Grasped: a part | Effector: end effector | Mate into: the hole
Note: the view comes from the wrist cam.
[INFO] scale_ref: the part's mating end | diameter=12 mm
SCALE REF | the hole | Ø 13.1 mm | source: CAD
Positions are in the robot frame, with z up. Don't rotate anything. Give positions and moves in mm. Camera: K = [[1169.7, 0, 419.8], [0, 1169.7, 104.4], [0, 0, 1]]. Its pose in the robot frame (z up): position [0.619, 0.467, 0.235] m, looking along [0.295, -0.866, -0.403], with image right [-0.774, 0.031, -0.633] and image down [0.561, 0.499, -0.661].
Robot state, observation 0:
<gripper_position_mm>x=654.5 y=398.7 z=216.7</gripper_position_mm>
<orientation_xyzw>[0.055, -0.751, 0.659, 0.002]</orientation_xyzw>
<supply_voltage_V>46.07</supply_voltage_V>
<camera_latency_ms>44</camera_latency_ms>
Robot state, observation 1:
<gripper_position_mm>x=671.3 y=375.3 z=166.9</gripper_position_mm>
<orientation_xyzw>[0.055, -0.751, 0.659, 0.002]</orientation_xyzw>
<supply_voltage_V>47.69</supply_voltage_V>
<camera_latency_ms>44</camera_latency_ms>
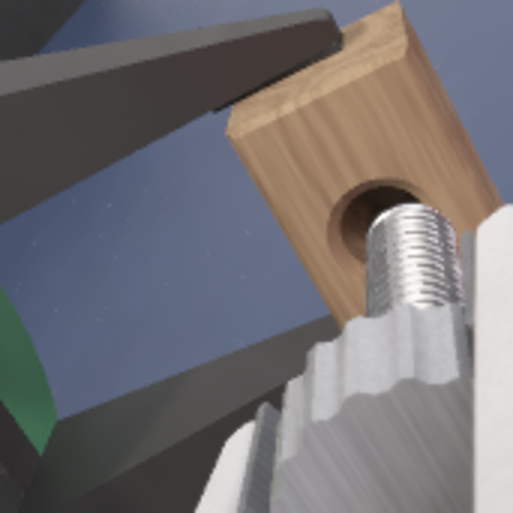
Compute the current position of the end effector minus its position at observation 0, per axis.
x=16.8 y=-23.4 z=-49.8

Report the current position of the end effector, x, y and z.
x=671.3 y=375.3 z=166.9

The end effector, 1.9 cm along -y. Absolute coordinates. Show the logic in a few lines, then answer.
Now at x=671.3 y=375.3 z=166.9
Move by x=0.0 y=-19.0 z=0.0
x: 671.3 + 0.0 = 671.3
y: 375.3 - 19.0 = 356.3
z: 166.9 + 0.0 = 166.9
=> x=671.3 y=356.3 z=166.9
